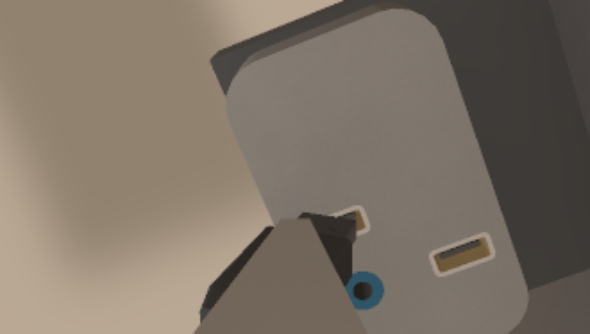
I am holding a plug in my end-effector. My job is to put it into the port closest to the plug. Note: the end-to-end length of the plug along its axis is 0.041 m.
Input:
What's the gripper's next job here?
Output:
Tilt the plug's back end 21 degrees right and 4 degrees to the near side, pivoting on its tip. Roll it 22 degrees counterclockwise, as seen from its back end. Shift the plug 1.5 mm right and 5.1 mm to the far side. Then guide it straight in.
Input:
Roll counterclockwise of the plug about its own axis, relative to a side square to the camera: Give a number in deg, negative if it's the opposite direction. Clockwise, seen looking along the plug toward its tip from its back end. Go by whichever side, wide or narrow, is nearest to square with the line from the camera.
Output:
+34
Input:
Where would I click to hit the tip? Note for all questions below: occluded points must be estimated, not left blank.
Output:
(329, 225)
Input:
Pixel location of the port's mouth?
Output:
(336, 228)
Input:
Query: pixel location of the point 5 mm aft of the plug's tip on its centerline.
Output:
(321, 235)
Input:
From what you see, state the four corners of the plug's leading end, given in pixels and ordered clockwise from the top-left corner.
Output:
(302, 211), (357, 219), (357, 239), (302, 230)
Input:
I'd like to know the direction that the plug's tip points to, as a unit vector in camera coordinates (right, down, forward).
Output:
[0.34, -0.36, 0.87]
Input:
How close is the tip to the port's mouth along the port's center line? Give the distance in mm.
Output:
11.2 mm
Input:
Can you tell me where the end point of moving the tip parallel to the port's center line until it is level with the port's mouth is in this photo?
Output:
(328, 207)
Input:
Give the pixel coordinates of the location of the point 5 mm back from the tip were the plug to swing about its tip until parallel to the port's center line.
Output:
(330, 234)
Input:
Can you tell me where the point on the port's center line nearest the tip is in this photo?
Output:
(338, 247)
